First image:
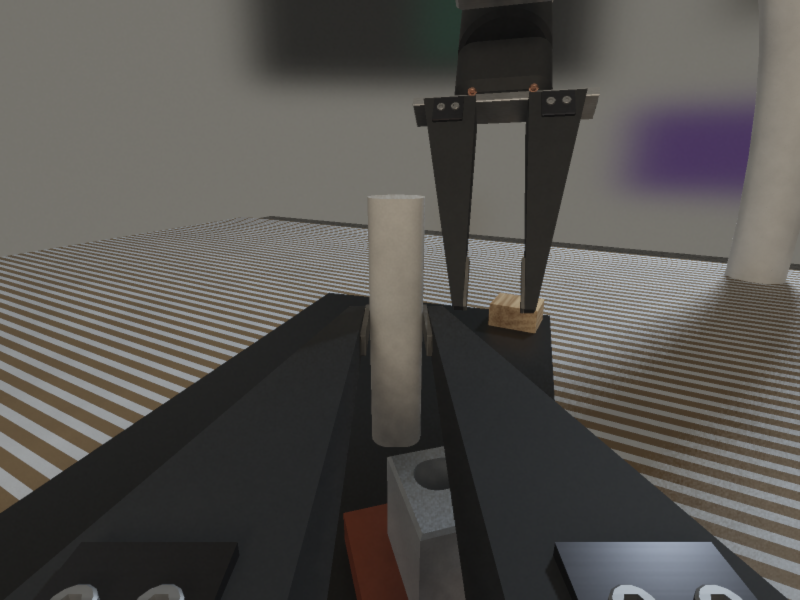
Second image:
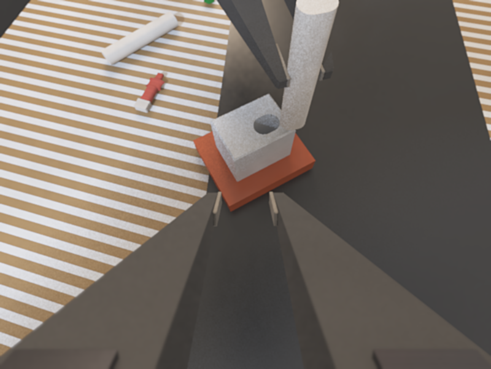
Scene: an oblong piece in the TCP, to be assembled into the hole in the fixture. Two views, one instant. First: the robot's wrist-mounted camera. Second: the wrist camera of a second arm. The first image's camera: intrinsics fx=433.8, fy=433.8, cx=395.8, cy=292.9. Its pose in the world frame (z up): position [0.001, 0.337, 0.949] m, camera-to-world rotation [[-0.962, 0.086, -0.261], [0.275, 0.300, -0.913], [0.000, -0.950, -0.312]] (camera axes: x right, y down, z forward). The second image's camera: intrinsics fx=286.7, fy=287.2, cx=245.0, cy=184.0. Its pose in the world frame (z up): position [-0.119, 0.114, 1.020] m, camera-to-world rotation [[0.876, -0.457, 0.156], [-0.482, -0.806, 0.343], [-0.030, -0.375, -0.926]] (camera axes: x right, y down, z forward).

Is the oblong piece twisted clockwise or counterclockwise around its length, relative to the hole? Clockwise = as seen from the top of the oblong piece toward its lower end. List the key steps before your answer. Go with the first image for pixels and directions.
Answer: Across its lower end, its midline runs from x=372, y=435 to x=419, y=435
Matched to the hole, that would run from x=373, y=439 to x=418, y=431
So it's rolled about 16° clockwise
Answer: Clockwise
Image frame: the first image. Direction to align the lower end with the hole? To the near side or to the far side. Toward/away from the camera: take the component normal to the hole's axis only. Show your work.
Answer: The first image: lower end at x=396, y=435, hole at x=441, y=472
The second image: lower end at x=292, y=121, hole at x=266, y=124
Let g be the gap along the axis, d the offset away from the first image's camera, and s the offset to the right in the first image
s ≈ -17.0 mm
In the first image it looks 11.5 mm out along the axis: 0.76 g + 0.65 d + 0.04 s = 11.5
In the second image it looks 2.6 mm out along the axis: 0.56 g - 0.8 d - 0.2 s = 2.6
Solving: g = 9.5 mm, d = 7.6 mm
Answer: Near side
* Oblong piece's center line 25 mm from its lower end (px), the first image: x=396, y=376
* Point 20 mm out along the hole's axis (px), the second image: x=267, y=107
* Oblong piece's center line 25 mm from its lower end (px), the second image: x=297, y=98
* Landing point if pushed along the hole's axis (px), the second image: x=290, y=129
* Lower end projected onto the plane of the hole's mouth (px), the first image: x=396, y=456
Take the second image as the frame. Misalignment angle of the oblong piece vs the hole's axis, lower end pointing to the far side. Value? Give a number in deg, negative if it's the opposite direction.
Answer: 0
